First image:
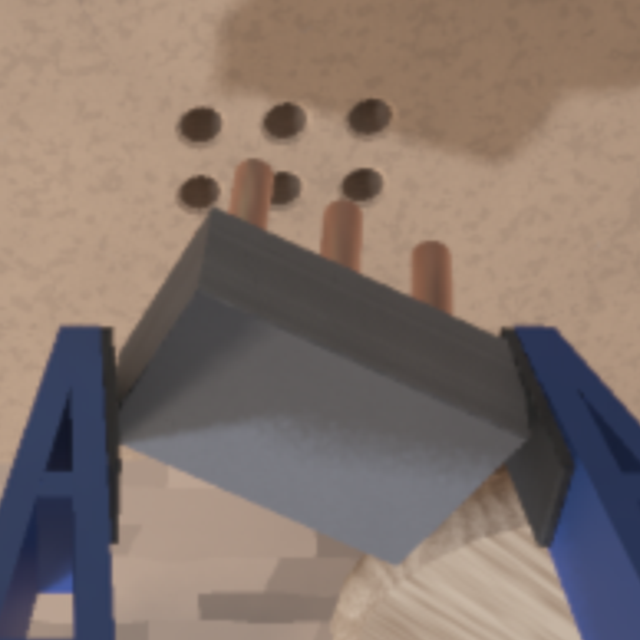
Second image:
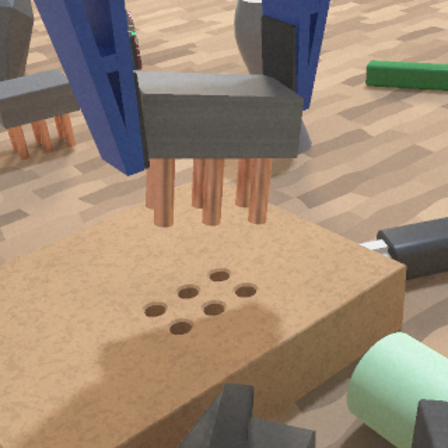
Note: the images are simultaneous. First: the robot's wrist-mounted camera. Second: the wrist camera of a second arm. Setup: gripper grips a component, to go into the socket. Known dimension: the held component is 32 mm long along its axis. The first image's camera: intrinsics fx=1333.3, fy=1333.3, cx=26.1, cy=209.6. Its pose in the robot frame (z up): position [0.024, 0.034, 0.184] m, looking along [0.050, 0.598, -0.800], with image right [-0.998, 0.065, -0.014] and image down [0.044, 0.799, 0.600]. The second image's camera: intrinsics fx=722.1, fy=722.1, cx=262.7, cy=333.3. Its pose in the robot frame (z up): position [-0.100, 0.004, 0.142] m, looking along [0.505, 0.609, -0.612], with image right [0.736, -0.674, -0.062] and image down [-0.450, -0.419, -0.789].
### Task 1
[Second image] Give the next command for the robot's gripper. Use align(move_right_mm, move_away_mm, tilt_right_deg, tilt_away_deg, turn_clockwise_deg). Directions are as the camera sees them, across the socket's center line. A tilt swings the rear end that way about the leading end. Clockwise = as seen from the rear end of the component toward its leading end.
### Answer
align(-4.4, 5.8, -10, -7, -25)

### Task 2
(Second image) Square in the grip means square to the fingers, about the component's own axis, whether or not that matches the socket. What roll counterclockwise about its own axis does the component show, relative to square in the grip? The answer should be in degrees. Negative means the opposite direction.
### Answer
-22
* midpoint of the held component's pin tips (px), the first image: x=318, y=248
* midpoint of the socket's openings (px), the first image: x=284, y=158
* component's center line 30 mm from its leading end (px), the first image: x=305, y=422
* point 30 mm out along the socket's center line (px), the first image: x=317, y=291
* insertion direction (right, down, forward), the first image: [0.01, -0.60, 0.80]
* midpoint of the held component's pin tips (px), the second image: x=205, y=213
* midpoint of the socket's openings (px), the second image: x=200, y=299
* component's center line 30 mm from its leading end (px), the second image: x=211, y=93
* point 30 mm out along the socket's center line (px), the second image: x=187, y=206
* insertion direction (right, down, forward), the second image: [0.06, 0.79, 0.61]
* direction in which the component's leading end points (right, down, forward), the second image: [-0.09, 0.86, 0.49]
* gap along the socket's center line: 30.2 mm
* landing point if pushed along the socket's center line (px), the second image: x=217, y=308
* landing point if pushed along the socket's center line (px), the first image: x=284, y=116
